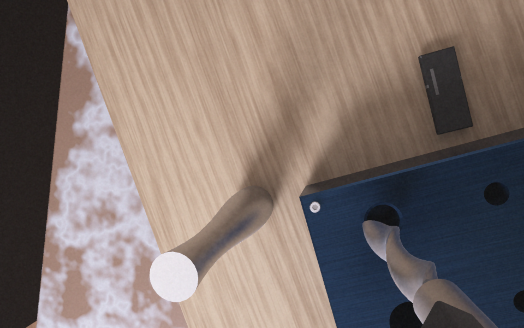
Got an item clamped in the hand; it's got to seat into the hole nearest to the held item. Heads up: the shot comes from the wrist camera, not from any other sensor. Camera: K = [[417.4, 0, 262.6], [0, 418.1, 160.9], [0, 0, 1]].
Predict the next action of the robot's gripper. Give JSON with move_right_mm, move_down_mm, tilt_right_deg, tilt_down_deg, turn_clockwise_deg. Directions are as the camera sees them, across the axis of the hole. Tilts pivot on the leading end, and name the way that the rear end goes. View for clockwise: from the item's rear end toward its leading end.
{"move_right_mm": 2.9, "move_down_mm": -1.5, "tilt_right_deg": -11, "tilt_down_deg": -5, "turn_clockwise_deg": 0}
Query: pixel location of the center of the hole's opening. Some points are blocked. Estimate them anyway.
[383, 220]
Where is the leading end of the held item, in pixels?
[377, 228]
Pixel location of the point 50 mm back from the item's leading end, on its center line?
[427, 289]
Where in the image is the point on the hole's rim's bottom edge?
[383, 236]
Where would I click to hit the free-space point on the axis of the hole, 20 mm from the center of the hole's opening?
[389, 233]
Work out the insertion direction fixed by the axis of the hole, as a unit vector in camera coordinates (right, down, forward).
[0.18, -0.08, 0.98]
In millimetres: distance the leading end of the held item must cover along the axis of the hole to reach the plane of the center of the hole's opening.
Can't tell exactly when looking along the axis: roughly 0 to 16 mm. A look from the side would settle it.
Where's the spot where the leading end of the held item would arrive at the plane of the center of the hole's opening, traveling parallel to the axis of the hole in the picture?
[376, 224]
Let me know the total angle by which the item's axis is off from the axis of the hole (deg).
12°
